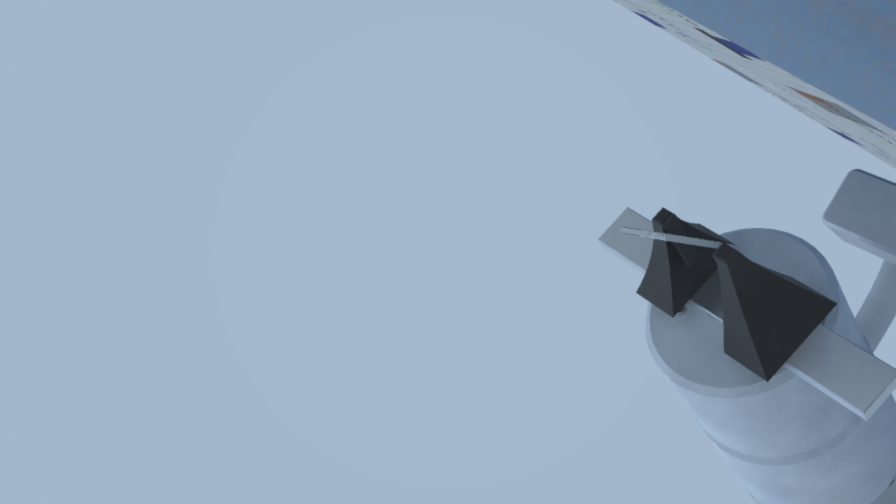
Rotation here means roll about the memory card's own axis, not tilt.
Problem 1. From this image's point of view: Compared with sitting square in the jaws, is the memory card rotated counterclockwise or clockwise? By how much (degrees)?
counterclockwise, 18°

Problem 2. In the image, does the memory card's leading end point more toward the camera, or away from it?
toward
